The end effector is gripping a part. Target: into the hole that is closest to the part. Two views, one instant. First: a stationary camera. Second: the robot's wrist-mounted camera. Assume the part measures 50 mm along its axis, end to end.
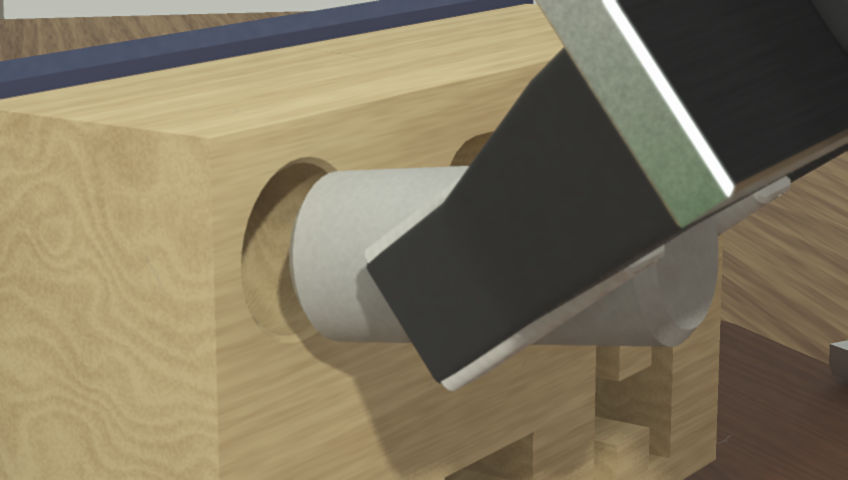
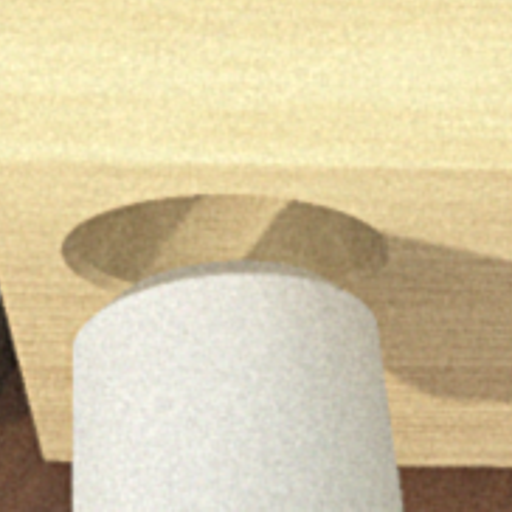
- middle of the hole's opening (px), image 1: x=301, y=250
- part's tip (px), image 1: x=329, y=256
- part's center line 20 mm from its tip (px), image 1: x=463, y=255
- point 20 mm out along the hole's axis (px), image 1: x=428, y=271
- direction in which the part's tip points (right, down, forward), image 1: [-0.85, 0.01, 0.52]
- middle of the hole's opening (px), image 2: x=225, y=256
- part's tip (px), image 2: x=224, y=318
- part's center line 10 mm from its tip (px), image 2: x=234, y=457
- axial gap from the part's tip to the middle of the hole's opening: 4.6 mm
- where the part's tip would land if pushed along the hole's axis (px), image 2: x=225, y=257
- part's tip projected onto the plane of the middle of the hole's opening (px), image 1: x=301, y=251
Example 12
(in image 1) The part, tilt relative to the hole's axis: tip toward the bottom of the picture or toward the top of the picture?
down
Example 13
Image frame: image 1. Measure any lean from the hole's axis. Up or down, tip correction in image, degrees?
Up 8.5°
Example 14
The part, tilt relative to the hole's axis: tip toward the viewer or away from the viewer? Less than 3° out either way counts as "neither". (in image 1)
neither
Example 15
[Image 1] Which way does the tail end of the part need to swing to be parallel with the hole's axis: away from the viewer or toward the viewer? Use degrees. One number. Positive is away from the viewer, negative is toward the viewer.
-1.7
